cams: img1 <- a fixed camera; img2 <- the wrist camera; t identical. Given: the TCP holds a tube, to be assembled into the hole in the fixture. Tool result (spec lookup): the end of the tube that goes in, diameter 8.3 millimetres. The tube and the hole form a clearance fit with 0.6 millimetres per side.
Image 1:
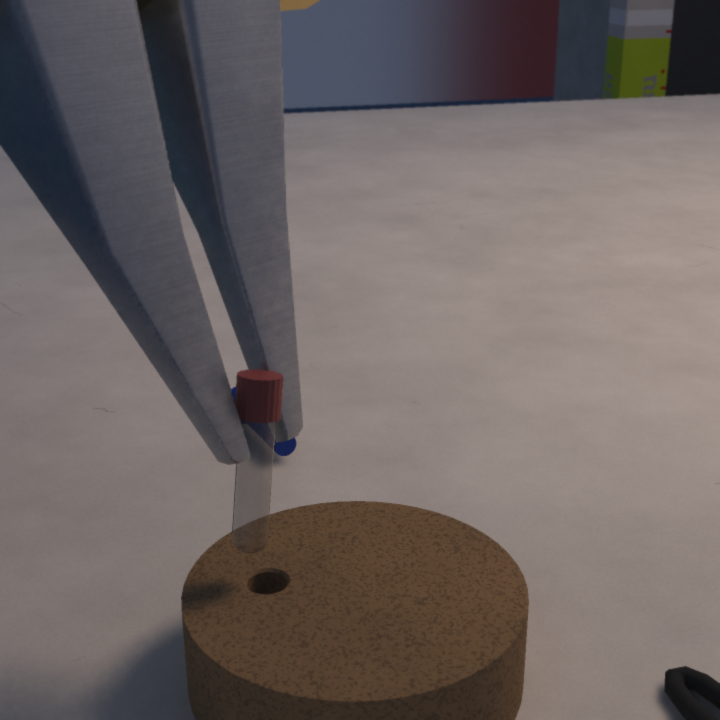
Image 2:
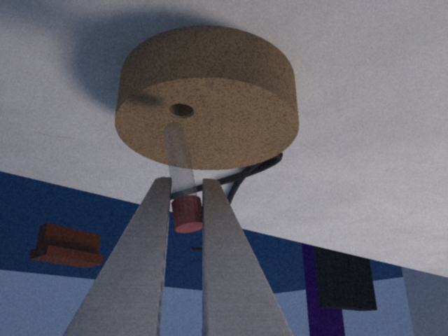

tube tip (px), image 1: (248, 551)
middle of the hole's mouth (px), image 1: (267, 580)
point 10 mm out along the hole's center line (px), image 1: (265, 543)
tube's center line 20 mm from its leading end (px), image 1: (254, 469)
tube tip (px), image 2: (173, 123)
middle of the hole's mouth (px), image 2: (180, 111)
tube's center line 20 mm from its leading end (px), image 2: (180, 169)
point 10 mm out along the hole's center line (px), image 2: (179, 133)
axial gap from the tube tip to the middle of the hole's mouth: 7.8 mm
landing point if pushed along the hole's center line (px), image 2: (174, 106)
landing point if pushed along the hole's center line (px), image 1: (250, 580)
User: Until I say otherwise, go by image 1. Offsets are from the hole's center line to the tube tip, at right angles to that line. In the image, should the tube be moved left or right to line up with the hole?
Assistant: Right
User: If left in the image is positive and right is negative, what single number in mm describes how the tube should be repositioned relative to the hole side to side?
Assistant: -3.9 mm
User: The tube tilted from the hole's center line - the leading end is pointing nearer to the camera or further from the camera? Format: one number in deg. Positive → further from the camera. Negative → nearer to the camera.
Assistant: -9
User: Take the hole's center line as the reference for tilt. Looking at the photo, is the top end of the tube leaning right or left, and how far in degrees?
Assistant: Right, 6°
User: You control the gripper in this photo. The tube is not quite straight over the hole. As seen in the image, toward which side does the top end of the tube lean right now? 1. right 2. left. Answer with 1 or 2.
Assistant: 1
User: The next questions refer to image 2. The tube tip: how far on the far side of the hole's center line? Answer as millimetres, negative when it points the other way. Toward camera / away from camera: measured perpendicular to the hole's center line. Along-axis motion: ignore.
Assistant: -3.0
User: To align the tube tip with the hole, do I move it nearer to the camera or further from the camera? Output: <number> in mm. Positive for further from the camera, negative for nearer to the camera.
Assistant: 3.0
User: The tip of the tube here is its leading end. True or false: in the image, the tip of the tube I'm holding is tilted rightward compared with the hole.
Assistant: False
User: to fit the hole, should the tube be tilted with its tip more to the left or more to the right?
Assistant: right
